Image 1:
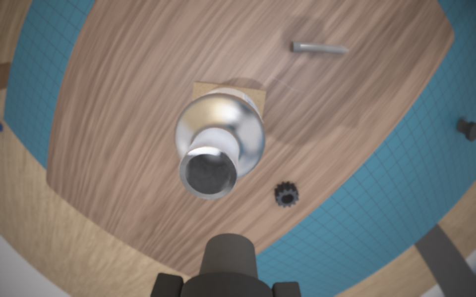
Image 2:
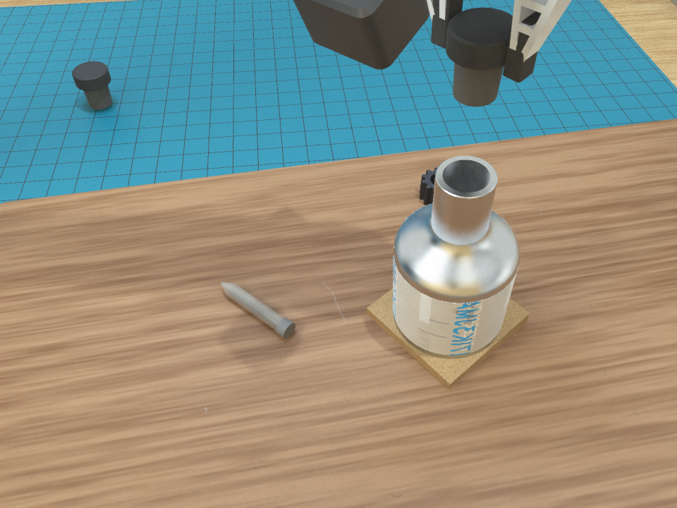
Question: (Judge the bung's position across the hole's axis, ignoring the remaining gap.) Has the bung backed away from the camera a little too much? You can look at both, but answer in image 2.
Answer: Yes
